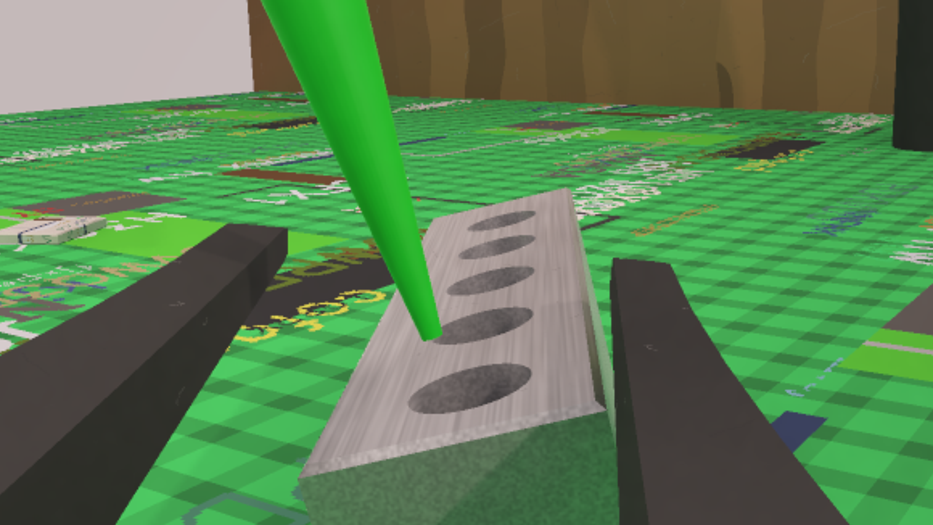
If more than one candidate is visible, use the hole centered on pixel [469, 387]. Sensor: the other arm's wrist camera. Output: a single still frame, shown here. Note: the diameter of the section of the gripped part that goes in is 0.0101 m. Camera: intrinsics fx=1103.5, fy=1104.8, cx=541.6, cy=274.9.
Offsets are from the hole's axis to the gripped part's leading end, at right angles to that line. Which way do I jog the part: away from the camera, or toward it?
away
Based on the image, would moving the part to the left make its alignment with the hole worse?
Yes
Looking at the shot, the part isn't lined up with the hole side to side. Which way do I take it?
Right
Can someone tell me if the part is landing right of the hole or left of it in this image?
It's landing left of it.
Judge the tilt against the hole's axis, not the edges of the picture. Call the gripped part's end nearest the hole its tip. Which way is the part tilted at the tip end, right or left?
Right
